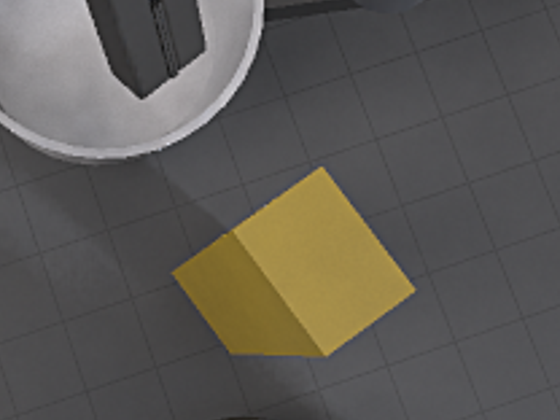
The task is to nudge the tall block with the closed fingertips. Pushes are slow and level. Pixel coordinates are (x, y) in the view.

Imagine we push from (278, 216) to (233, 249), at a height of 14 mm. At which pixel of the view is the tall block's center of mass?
(266, 279)

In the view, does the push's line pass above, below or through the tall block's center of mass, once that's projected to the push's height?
Above it

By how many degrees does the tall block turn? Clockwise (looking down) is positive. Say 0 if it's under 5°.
-36
